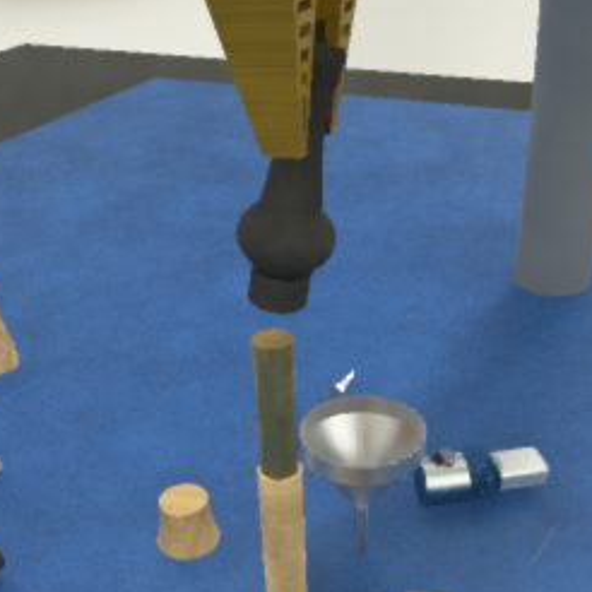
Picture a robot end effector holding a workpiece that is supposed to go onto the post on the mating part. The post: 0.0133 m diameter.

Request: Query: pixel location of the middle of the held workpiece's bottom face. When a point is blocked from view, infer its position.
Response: (277, 299)
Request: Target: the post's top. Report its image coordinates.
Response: (272, 339)
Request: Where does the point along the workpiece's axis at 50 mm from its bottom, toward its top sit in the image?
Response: (299, 141)
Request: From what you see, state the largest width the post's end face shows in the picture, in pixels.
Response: 41 px
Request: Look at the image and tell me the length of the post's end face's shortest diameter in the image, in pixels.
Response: 20 px
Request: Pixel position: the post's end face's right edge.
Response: (292, 337)
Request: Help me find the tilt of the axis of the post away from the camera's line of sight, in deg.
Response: 60.7°
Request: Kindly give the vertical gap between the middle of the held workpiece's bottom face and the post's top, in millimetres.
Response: 11 mm
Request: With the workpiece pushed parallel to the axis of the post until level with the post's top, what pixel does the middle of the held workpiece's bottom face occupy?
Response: (278, 330)
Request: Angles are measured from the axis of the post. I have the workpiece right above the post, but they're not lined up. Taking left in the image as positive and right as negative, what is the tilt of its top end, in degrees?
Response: -9.9°
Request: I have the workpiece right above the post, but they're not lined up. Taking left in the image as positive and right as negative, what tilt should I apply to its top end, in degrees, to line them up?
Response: 9.9°
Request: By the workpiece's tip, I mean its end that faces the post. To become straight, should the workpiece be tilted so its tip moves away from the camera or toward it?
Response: It should be tilted so its tip moves toward the camera.
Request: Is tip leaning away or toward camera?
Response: away
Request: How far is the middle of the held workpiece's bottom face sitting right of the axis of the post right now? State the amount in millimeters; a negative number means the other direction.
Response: 2
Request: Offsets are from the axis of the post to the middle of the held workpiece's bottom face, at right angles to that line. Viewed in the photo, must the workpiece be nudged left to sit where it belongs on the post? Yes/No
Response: Yes
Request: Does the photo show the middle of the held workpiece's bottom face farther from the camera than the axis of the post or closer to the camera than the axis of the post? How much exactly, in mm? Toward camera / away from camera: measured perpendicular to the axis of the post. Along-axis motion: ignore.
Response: Farther, 6 mm
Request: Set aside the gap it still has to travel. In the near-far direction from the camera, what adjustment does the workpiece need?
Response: Move it nearer the camera.
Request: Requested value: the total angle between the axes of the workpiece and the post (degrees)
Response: 10.1°
